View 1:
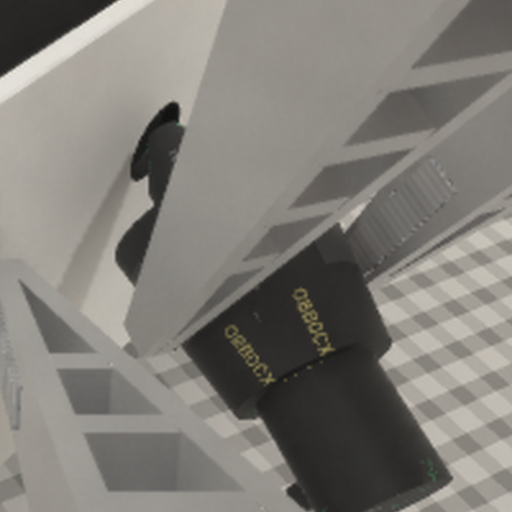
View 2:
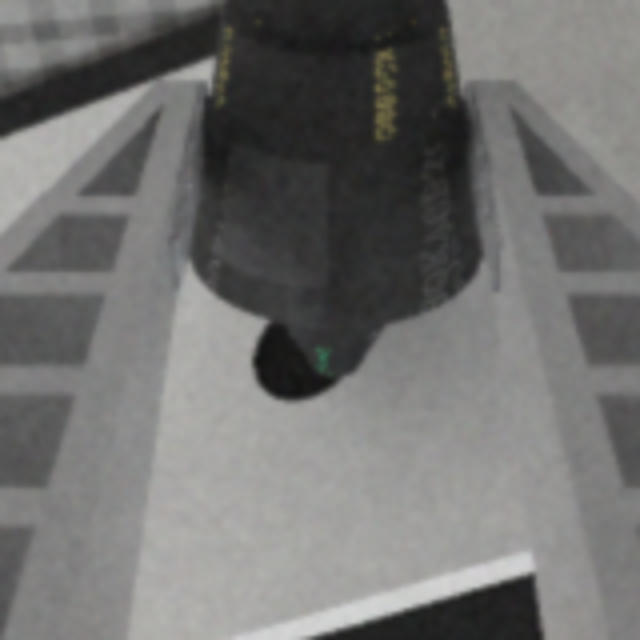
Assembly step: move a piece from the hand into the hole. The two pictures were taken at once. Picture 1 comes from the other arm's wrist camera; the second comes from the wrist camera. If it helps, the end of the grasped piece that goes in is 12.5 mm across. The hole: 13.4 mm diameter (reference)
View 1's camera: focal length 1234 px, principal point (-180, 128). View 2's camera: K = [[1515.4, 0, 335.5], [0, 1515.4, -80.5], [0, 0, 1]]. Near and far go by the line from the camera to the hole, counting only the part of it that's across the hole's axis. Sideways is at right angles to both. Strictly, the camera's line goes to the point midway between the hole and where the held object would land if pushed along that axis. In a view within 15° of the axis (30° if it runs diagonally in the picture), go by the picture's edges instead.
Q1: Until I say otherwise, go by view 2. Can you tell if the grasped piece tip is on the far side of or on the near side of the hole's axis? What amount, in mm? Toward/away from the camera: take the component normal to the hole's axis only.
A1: 6.6 mm to the near side

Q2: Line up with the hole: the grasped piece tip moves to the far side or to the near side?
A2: Far side

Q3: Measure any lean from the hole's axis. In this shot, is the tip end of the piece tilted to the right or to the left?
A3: It's tilted to the left.

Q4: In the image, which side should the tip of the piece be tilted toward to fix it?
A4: Right

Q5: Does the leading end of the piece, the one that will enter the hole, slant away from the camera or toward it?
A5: toward
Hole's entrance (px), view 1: (155, 141)
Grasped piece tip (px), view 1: (163, 132)
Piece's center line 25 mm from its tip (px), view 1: (252, 279)
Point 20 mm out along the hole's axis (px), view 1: (278, 204)
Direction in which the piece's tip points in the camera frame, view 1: [-0.33, -0.79, 0.52]
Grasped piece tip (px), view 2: (335, 362)
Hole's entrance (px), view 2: (308, 345)
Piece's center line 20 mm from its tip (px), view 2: (335, 193)
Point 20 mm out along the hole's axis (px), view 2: (225, 237)
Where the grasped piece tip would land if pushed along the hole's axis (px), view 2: (345, 375)
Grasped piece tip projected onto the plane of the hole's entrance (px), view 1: (148, 124)
